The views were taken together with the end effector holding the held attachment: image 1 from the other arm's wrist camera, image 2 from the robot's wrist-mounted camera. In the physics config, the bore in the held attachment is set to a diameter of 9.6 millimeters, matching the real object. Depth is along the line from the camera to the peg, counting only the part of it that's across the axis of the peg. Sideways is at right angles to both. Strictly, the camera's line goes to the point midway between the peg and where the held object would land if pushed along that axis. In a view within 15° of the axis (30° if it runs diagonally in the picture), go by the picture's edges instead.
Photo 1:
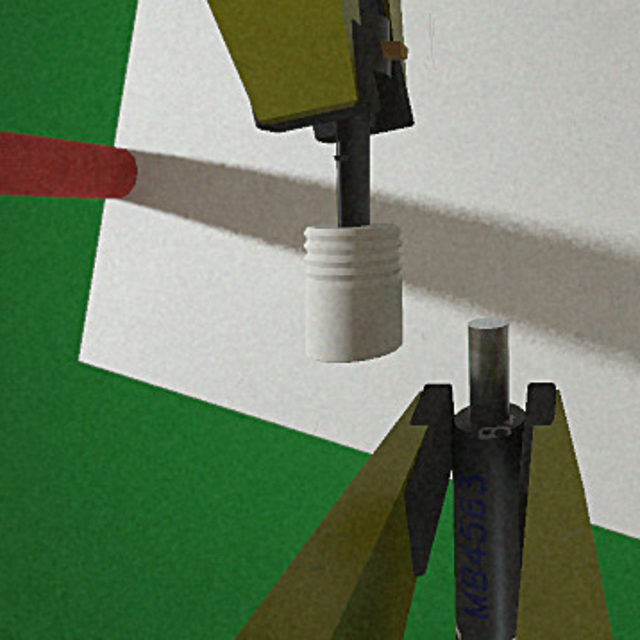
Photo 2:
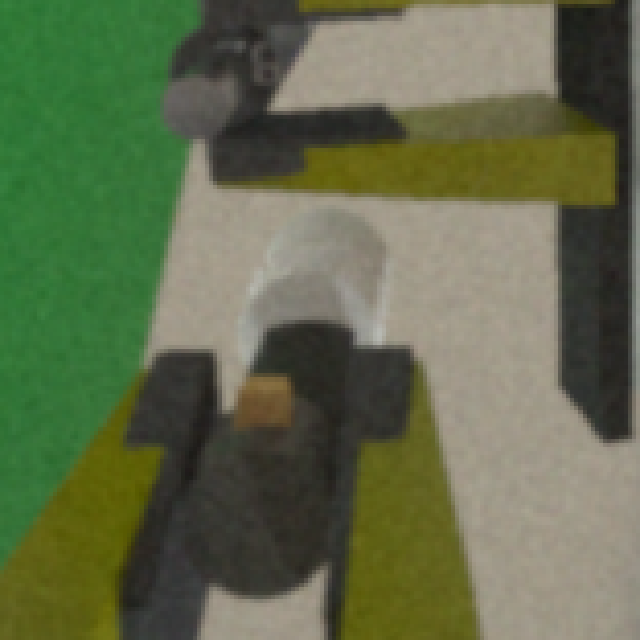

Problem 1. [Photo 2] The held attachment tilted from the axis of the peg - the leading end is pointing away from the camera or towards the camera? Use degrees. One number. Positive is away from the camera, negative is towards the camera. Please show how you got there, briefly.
Leading end at (327, 266)
50 mm back along its center line: (275, 462)
If it were straight, that would be at (281, 471)
The difference has a component of 5.2 px towards the camera
At about 10.64 px/mm, that's 5.2 / 10.64 = 0.5 mm
Its tail end leans asin(0.5 / 50) = 1° that way, so its leading end points away from the camera
Answer: +1
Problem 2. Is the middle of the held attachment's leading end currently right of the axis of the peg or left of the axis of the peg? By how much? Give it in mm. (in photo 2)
Right, 25.1 mm
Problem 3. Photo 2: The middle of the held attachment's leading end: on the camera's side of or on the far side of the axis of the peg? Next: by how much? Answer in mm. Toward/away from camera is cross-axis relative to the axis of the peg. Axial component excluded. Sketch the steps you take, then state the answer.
Photo 2: leading end at (327, 266), peg at (195, 108)
Photo 1: leading end at (356, 347), peg at (488, 322)
Let g be the gap along the axis, d the offset away from photo 2's camera, and s the offset to the right in photo 2
s ≈ 25.1 mm
In photo 2 it looks 4.6 mm out along the axis: 0.3 g + 0.92 d - 0.26 s = 4.6
In photo 1 it looks -3.4 mm out along the axis: 0.96 g + 0.15 d - 0.22 s = -3.4
Solving: g = 0.3 mm, d = 12.0 mm
Answer: Far side, 12.0 mm
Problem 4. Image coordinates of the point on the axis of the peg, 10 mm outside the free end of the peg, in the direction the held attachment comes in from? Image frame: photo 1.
(487, 277)
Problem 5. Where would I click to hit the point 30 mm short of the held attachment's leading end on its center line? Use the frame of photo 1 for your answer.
(354, 185)
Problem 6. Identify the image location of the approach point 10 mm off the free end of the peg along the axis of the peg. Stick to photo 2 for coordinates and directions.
(178, 127)
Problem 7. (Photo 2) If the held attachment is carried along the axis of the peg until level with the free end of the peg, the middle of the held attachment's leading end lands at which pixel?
(327, 266)
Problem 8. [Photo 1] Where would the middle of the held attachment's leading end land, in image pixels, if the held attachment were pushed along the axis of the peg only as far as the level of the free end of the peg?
(356, 349)
